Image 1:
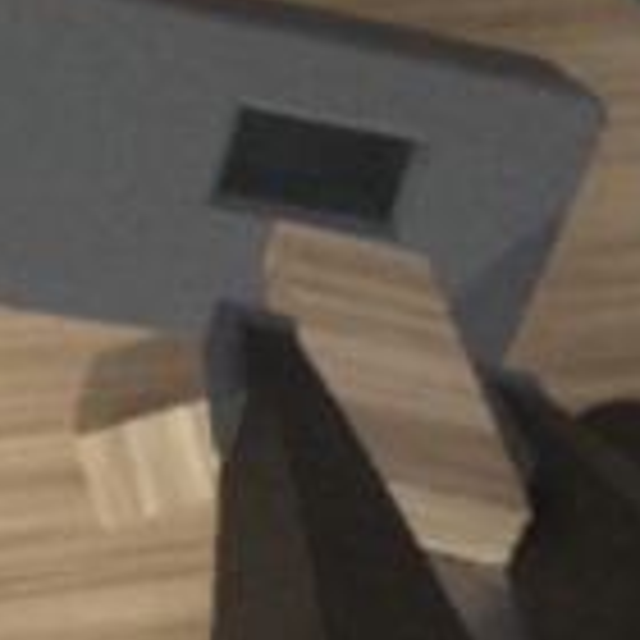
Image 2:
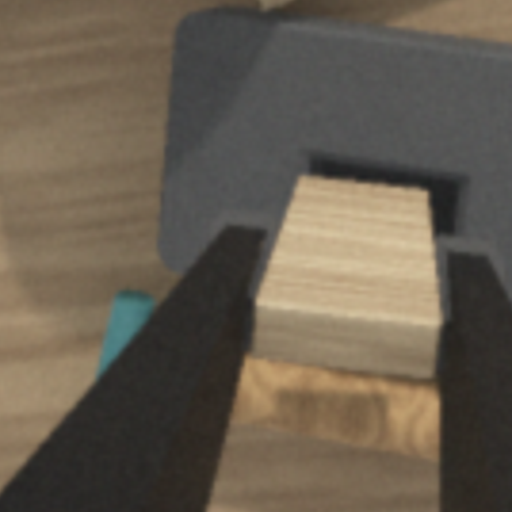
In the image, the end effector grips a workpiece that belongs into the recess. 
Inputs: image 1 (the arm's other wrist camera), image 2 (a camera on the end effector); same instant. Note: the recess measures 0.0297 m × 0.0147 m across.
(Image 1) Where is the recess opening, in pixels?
(320, 171)
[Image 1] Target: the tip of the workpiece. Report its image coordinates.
(343, 259)
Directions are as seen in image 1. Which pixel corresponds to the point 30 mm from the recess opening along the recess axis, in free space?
(381, 259)
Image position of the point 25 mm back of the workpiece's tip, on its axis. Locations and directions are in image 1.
(367, 343)
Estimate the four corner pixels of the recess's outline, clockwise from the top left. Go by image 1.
(245, 110), (422, 145), (391, 228), (218, 197)
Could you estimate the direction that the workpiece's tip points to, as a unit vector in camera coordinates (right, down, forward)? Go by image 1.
[0.03, -0.41, 0.91]
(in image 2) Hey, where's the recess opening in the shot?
(378, 208)
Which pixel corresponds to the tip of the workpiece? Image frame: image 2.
(361, 202)
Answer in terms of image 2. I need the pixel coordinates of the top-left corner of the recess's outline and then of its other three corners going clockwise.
(308, 159), (459, 183), (449, 258), (300, 231)
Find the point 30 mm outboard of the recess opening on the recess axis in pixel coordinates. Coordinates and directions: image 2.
(343, 254)
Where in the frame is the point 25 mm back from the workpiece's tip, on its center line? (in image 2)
(356, 246)
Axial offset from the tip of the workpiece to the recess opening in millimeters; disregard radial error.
18.8 mm
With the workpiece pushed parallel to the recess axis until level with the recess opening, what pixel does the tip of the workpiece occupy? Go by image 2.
(381, 178)
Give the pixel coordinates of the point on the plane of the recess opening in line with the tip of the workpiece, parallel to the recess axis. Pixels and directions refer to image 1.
(309, 205)
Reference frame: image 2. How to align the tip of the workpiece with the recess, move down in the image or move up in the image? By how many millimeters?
5.9 mm down
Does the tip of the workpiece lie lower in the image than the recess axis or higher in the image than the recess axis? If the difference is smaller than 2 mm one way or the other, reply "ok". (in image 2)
Higher
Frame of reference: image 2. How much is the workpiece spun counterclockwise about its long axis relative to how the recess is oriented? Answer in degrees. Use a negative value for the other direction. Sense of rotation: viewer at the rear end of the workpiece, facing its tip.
0
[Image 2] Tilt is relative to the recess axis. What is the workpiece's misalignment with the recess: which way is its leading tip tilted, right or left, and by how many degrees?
Left, 10 degrees
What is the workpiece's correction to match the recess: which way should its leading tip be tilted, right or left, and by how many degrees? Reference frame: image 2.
Right, 10 degrees
